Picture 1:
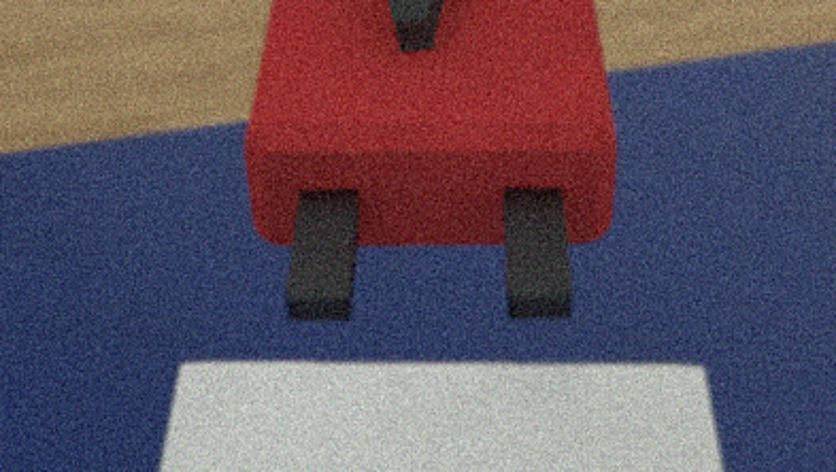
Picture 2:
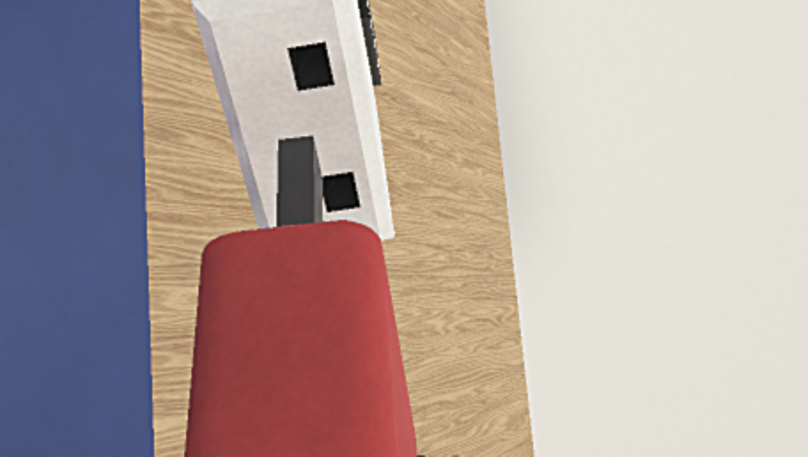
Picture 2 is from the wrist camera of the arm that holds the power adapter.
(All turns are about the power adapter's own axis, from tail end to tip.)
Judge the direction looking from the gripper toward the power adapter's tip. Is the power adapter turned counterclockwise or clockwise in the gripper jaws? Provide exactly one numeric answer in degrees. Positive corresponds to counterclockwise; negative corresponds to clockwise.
+8.2
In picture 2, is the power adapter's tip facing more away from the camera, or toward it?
Away
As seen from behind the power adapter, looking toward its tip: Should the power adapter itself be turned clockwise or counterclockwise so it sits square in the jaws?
Clockwise
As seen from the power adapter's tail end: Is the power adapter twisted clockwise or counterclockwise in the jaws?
Counterclockwise
